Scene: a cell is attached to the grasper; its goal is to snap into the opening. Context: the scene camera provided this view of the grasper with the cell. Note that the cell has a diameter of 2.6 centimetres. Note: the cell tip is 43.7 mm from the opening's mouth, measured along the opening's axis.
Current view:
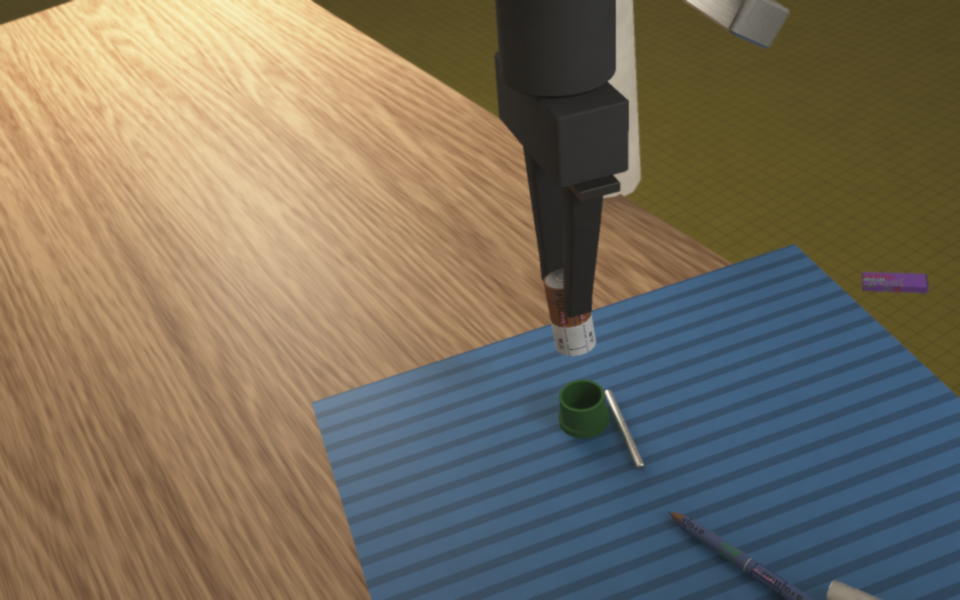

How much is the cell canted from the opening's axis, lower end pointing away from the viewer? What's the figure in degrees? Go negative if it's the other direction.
-7
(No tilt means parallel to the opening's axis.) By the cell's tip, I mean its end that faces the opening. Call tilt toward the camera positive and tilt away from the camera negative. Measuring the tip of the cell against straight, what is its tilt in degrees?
+7°
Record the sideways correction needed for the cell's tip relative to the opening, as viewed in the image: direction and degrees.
Left, 3°
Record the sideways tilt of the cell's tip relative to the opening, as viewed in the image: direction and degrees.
Right, 3°
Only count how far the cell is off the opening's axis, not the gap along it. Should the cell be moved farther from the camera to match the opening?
No
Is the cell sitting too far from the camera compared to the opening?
Yes
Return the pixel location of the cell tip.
[575, 344]
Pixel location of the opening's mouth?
[581, 395]
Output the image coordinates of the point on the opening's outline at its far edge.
[580, 381]
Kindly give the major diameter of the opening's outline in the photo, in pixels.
40 px
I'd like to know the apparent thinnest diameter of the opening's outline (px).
28 px
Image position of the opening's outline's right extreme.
[601, 393]
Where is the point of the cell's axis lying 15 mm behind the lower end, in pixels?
[572, 325]
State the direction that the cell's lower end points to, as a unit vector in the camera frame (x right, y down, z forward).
[0.19, 0.83, 0.52]
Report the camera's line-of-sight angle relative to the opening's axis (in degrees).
46°
